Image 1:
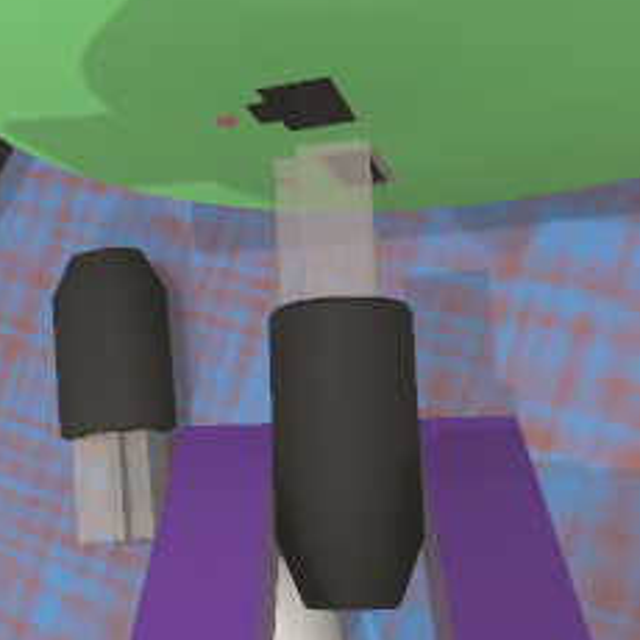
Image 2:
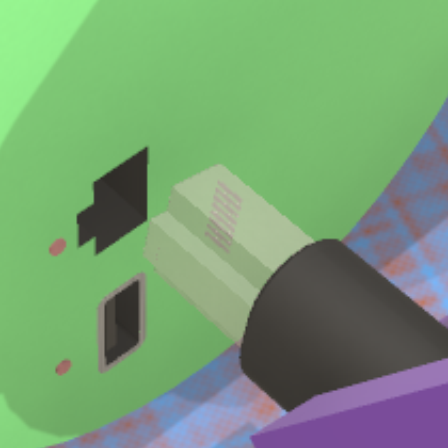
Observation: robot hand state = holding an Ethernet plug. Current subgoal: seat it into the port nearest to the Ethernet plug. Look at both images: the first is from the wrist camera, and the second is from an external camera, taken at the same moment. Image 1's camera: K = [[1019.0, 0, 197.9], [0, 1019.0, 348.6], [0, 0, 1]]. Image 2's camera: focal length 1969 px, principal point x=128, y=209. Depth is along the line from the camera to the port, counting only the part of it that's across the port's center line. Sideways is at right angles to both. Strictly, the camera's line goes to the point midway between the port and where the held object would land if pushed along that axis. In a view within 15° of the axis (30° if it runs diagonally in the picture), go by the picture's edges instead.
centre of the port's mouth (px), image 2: x=121, y=201
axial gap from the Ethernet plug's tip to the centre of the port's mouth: 7 mm
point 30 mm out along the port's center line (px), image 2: x=326, y=386
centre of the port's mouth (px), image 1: x=308, y=106
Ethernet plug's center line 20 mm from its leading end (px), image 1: x=342, y=367

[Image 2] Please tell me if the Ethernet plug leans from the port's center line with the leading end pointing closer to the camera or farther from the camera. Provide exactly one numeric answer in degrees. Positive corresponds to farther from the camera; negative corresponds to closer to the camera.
1.3
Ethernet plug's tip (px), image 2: x=185, y=216
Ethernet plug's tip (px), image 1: x=333, y=162
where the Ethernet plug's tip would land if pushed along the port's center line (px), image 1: x=329, y=94
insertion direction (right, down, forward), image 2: [-0.66, -0.59, 0.47]
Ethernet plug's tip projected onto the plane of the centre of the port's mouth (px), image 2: x=140, y=176
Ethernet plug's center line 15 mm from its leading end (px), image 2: x=288, y=305

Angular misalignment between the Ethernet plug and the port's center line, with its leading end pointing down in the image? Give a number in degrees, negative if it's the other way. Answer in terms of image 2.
0.8

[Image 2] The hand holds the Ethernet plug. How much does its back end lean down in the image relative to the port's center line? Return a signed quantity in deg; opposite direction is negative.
-0.8
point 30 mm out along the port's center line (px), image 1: x=321, y=405

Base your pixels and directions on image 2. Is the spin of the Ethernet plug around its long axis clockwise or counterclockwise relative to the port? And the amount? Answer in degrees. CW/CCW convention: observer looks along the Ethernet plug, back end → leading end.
12.9° clockwise

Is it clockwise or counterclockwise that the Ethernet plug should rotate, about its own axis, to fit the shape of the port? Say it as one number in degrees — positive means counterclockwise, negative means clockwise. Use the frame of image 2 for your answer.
12.9
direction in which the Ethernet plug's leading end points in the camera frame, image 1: [-0.02, -0.98, 0.17]
